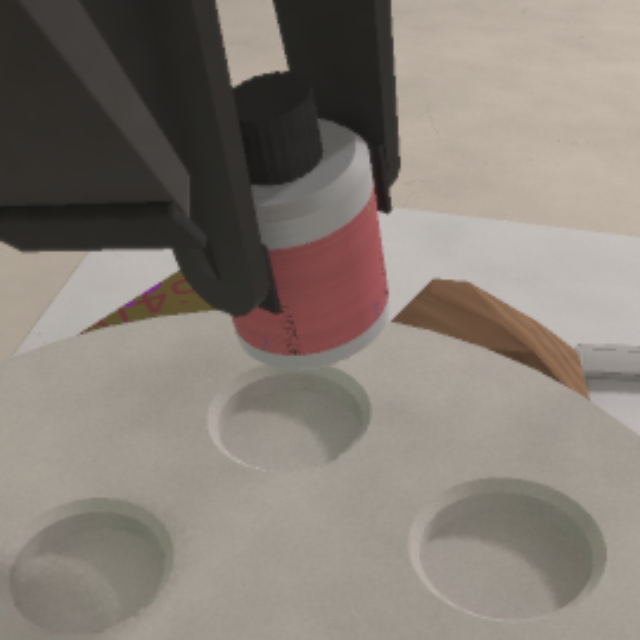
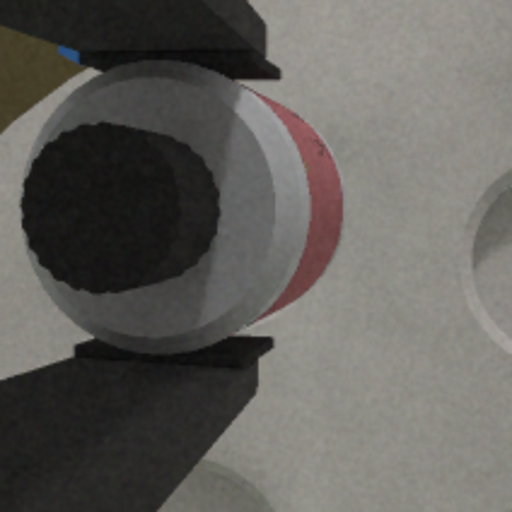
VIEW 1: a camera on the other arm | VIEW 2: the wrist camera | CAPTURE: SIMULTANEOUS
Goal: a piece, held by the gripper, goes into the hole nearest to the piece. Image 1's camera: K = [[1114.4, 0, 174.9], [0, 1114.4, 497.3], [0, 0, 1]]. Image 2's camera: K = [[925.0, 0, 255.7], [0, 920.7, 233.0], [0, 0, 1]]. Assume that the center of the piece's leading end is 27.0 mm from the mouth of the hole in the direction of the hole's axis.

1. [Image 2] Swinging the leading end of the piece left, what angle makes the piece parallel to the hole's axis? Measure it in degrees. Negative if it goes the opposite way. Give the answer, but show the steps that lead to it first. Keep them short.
Leading end at (240, 207)
30 mm back along its center line: (168, 207)
If it were straight, that would be at (185, 180)
The difference has a component of 17.4 px left
At about 9.33 px/mm, that's 17.4 / 9.33 = 1.9 mm
Its tail end leans asin(1.9 / 30) = 4° that way, so its leading end points right
So: +4
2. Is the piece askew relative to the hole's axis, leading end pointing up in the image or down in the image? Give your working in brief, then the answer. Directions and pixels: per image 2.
Leading end at (240, 207)
30 mm back along its center line: (168, 207)
If it were straight, that would be at (185, 180)
The difference has a component of 27.2 px down in the image
At about 9.52 px/mm, that's 27.2 / 9.52 = 2.9 mm
Its tail end leans asin(2.9 / 30) = 6° that way, so its leading end points up in the image
So: up
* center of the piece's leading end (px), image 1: (313, 323)
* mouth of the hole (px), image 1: (288, 413)
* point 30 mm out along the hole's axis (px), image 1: (277, 298)
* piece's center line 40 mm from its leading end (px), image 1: (275, 140)
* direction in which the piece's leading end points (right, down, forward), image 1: [0.25, 0.65, 0.72]
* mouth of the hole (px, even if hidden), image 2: (223, 225)
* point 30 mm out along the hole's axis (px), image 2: (176, 209)
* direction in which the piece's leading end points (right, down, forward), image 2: [0.23, -0.03, 0.97]
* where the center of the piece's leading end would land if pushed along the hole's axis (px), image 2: (271, 222)
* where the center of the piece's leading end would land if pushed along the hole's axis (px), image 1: (320, 426)
